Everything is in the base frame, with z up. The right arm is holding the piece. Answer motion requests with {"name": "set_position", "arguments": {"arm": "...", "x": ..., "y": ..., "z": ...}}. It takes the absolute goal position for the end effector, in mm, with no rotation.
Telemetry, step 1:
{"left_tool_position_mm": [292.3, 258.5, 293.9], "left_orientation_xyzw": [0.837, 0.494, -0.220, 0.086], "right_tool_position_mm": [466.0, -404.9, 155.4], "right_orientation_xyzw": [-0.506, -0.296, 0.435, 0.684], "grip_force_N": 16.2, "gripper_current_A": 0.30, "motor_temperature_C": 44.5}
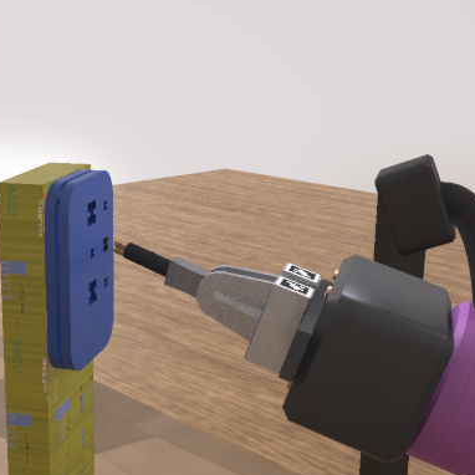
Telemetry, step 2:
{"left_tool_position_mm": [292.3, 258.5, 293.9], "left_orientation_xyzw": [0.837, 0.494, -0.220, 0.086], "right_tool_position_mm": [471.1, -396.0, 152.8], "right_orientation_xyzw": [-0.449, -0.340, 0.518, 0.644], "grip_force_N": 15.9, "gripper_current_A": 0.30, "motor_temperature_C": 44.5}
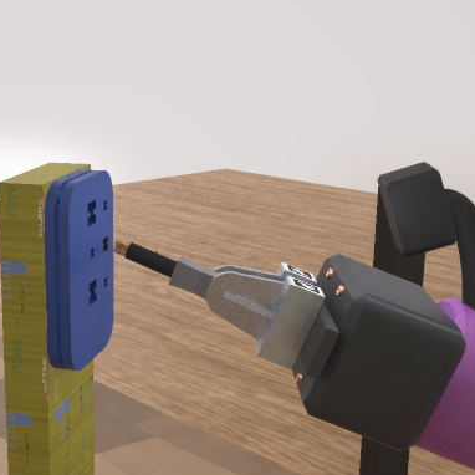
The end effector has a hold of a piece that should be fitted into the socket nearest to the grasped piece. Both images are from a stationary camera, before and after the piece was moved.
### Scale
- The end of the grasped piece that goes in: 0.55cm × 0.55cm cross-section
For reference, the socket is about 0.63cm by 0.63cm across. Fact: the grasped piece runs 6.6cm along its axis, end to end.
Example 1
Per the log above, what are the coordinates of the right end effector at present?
[471.1, -396.0, 152.8]
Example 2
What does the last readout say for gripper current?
0.30 A
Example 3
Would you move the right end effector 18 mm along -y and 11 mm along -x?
{"name": "set_position", "arguments": {"arm": "right", "x": 460.1, "y": -414.0, "z": 152.8}}
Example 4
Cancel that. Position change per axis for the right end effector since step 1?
[5.1, 8.9, -2.6]
